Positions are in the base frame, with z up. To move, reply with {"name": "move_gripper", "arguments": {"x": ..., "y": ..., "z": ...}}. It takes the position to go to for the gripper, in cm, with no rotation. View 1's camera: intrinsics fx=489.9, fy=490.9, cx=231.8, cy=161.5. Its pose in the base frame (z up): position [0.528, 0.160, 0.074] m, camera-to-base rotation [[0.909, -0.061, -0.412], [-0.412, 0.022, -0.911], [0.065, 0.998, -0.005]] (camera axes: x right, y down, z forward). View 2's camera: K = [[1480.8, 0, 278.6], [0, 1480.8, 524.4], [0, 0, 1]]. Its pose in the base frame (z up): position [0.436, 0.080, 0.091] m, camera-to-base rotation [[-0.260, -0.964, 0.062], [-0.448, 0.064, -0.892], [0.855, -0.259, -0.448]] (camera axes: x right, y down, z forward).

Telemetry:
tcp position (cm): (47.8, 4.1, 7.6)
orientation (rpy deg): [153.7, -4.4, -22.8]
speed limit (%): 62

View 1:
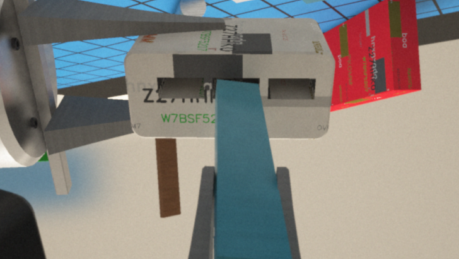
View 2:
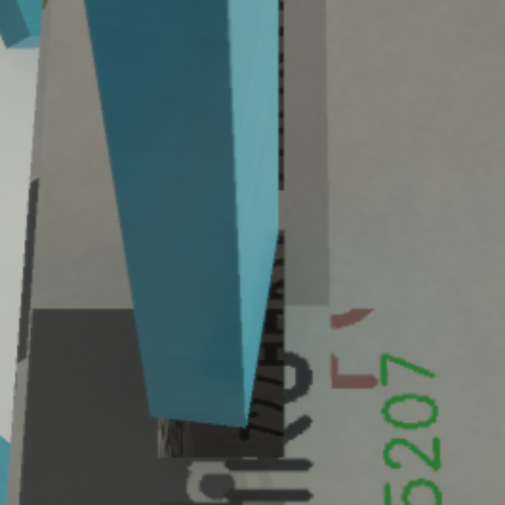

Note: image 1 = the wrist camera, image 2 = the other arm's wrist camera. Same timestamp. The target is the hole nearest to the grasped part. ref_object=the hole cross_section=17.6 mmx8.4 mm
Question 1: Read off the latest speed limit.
62%
